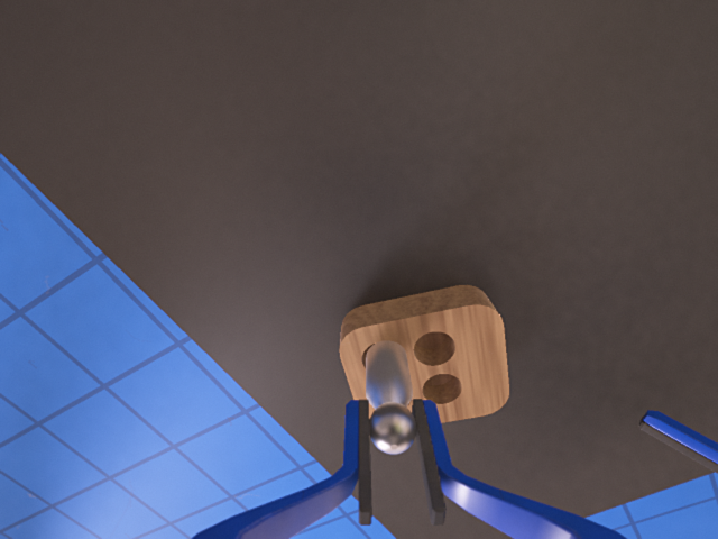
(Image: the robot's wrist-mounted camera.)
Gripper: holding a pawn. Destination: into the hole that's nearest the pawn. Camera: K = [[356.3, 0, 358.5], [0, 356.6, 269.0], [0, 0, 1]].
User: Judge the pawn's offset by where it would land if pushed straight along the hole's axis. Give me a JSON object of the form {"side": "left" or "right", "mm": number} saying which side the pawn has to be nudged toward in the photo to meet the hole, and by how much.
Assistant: {"side": "left", "mm": 1.2}
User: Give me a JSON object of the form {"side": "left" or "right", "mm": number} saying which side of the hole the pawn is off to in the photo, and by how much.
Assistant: {"side": "right", "mm": 1.2}
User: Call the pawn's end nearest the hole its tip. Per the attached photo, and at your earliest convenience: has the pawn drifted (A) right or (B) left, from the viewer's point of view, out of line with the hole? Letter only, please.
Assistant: A
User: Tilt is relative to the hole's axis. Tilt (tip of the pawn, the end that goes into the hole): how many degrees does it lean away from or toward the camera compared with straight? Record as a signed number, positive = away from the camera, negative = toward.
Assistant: 2°
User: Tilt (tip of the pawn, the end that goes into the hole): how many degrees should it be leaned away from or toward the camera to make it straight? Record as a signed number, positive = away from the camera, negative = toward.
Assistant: -2°
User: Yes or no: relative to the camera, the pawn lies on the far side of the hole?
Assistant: No
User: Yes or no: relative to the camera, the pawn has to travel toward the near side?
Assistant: No
